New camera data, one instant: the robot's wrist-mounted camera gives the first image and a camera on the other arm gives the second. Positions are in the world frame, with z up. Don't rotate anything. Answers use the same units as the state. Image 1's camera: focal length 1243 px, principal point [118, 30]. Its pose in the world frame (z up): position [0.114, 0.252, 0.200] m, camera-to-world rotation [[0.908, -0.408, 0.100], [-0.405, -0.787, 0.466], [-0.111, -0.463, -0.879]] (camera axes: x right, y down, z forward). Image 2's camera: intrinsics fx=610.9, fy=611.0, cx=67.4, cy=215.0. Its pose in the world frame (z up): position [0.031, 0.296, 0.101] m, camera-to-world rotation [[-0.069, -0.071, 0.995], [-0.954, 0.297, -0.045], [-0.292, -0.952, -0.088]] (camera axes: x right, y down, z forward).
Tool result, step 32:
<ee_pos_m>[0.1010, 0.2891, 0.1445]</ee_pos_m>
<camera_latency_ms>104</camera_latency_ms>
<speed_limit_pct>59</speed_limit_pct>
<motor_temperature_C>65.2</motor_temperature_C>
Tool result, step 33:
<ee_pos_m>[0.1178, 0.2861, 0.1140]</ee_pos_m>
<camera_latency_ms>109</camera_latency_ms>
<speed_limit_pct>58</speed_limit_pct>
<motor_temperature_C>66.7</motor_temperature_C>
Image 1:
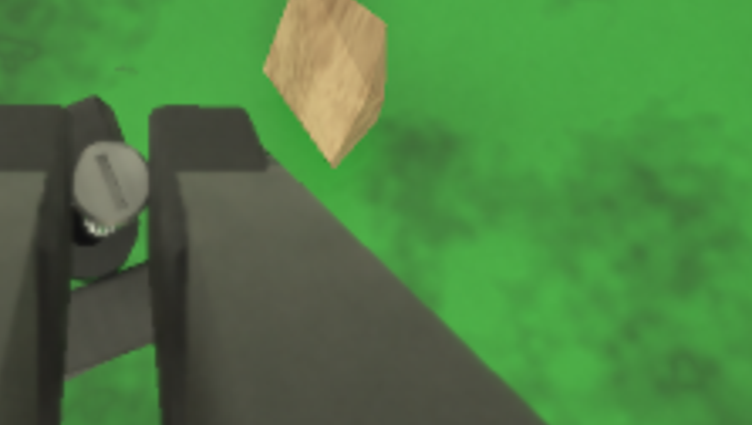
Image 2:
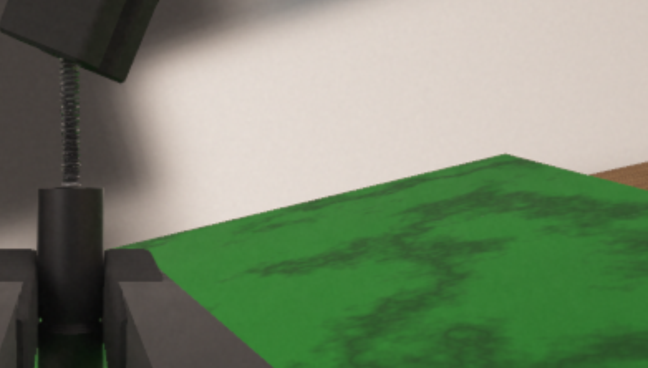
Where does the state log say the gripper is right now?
[0.1178, 0.2861, 0.1140]
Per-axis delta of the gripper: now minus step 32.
[0.0168, -0.0030, -0.0305]
